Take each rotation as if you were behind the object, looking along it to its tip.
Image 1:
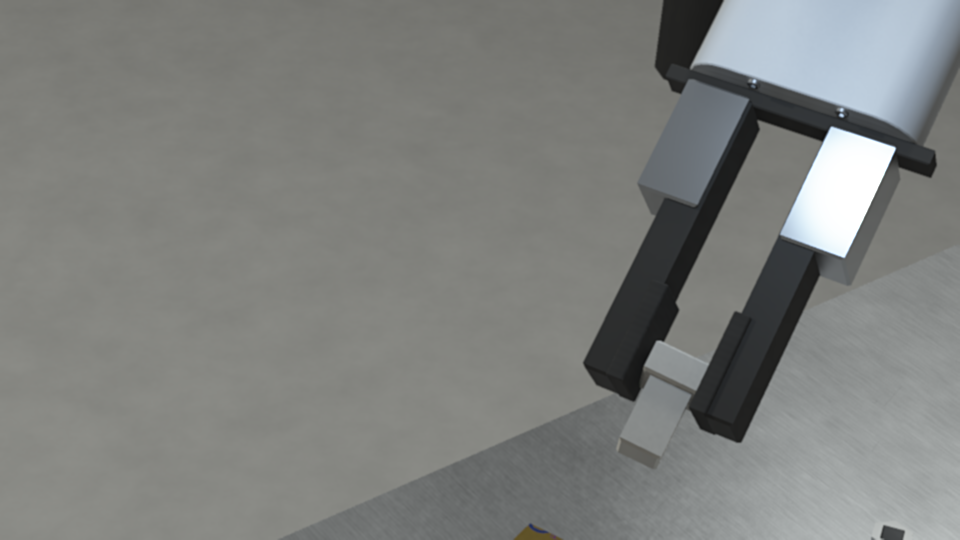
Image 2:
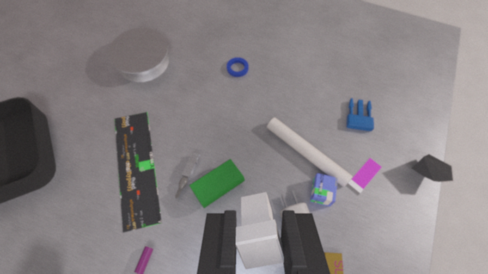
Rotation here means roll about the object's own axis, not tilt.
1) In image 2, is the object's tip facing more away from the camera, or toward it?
away
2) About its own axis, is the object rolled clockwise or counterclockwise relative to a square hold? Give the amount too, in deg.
counterclockwise, 15 deg
